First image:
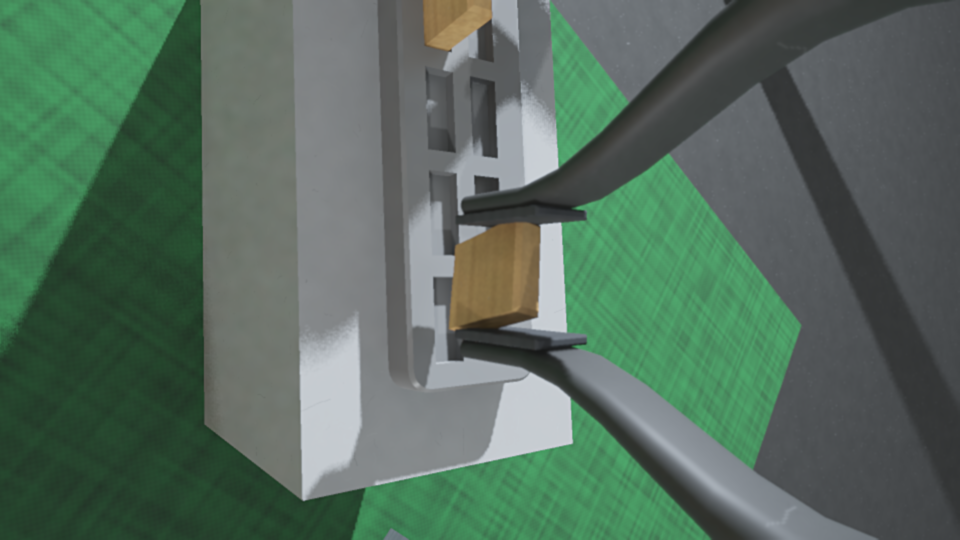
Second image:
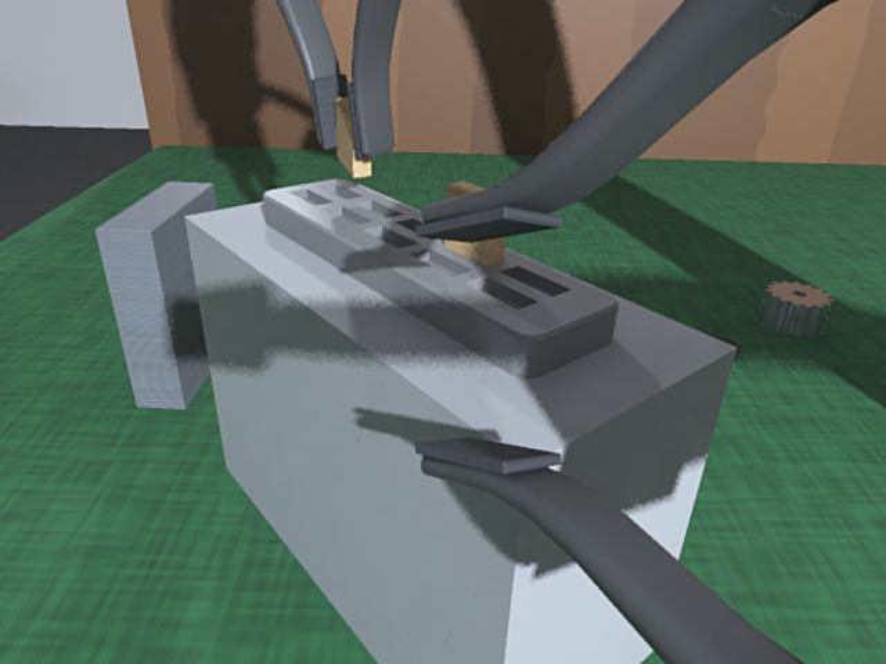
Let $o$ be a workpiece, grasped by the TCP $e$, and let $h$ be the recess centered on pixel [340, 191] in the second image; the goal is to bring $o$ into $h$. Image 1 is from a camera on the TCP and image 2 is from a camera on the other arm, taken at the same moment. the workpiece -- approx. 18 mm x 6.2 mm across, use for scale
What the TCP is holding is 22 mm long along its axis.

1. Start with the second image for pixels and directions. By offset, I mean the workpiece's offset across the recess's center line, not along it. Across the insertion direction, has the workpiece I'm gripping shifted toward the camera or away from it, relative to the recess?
It has shifted toward the camera.
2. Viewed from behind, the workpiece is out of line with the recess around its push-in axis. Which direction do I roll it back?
Counterclockwise
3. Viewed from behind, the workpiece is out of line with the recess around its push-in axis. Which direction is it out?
Clockwise
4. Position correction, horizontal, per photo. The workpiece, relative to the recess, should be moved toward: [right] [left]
Left
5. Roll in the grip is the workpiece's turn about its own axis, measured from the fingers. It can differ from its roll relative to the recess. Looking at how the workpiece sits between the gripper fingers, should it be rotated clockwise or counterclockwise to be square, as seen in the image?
Counterclockwise
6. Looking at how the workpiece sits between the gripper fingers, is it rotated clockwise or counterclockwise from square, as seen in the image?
Clockwise
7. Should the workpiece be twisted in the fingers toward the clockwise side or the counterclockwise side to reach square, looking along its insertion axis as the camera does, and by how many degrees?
the counterclockwise side, 14 degrees
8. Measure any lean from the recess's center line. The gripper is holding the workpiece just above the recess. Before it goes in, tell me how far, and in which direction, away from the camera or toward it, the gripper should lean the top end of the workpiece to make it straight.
10 degrees, away from the camera
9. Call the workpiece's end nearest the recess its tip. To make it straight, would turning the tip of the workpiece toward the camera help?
Yes
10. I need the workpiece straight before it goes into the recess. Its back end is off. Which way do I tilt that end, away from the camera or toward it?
Away from the camera.
